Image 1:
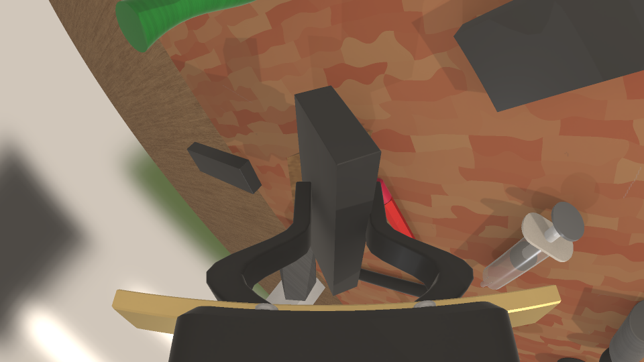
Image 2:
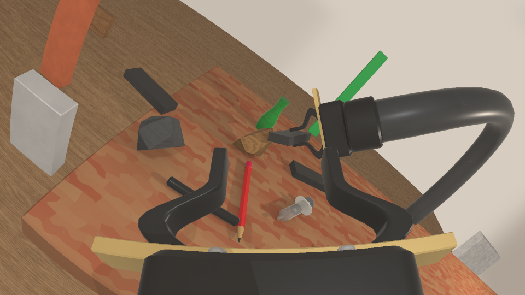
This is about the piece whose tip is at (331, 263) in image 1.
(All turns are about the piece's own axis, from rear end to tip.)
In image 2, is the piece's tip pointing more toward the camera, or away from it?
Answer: Toward
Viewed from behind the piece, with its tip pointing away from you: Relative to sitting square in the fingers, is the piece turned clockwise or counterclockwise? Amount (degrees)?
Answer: 22 degrees counterclockwise
